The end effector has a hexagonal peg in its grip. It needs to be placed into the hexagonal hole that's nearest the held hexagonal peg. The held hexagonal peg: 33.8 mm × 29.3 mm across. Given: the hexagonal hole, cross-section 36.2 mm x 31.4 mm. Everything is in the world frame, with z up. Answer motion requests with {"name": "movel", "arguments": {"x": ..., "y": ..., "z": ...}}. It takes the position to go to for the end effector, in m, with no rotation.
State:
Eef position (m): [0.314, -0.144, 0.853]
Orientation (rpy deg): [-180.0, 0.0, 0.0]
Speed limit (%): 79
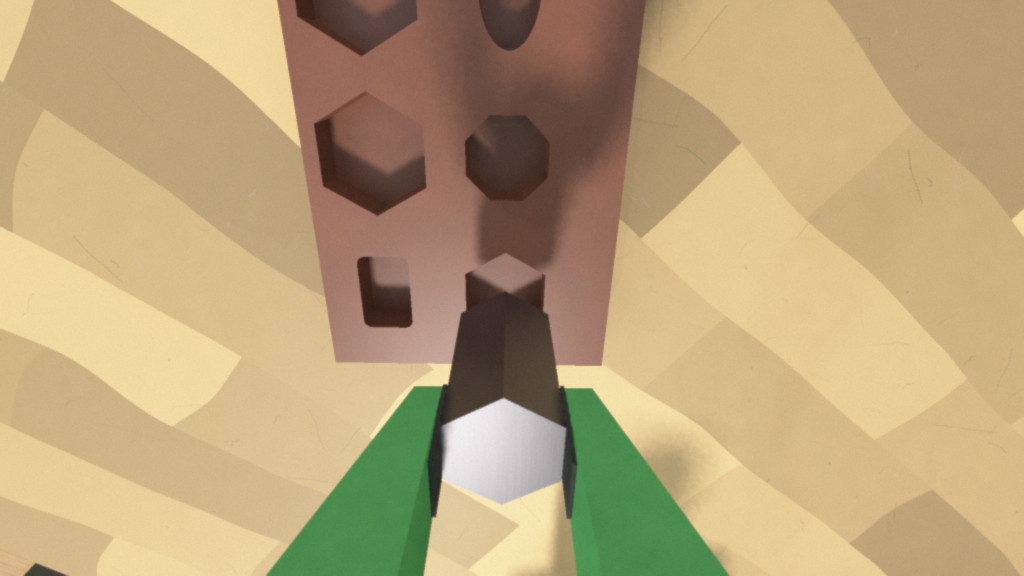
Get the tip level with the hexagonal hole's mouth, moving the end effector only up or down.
{"name": "movel", "arguments": {"x": 0.314, "y": -0.144, "z": 0.823}}
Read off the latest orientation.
[-180.0, 0.0, 0.0]
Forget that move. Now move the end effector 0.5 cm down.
{"name": "movel", "arguments": {"x": 0.314, "y": -0.144, "z": 0.848}}
